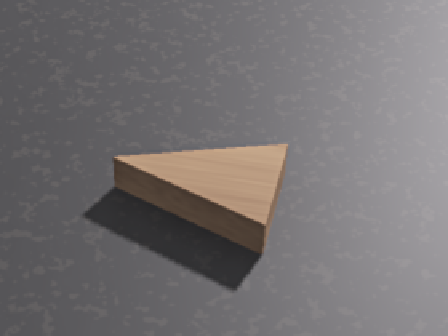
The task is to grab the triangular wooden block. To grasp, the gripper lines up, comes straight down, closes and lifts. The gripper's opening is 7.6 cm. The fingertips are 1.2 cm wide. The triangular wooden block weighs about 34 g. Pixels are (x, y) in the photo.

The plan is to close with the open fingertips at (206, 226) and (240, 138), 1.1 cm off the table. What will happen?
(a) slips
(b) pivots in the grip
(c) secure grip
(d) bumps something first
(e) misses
c
